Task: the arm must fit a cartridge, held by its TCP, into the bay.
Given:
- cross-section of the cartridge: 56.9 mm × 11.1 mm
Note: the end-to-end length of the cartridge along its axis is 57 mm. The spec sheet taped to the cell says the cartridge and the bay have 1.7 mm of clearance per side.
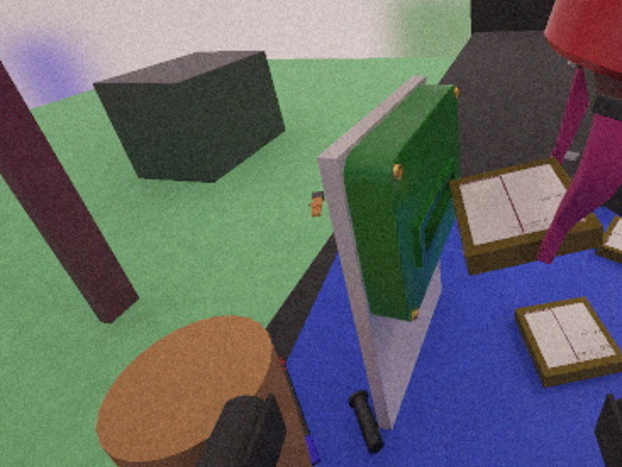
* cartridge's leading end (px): (457, 223)
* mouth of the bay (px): (441, 207)
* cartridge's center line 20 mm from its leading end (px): (499, 213)
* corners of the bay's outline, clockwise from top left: (453, 169), (454, 190), (426, 254), (423, 230)
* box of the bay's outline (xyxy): [423, 169, 454, 254]
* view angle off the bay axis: 76°
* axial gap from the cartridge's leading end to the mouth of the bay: 14.8 mm
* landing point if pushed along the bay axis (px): (427, 219)
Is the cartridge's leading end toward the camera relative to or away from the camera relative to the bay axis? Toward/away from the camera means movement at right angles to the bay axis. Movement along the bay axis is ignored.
toward
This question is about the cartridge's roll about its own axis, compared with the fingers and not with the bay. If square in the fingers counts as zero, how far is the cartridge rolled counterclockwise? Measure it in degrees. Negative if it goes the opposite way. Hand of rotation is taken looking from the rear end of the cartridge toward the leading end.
+7
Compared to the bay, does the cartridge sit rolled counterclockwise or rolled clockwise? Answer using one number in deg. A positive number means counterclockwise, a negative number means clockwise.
+5
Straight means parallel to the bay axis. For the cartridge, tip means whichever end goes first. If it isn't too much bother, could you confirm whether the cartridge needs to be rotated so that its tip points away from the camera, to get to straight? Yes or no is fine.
Yes
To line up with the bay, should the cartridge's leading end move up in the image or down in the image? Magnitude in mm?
6.8 mm up
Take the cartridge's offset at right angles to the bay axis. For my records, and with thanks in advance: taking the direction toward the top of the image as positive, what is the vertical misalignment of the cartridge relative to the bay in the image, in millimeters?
-6.8 mm
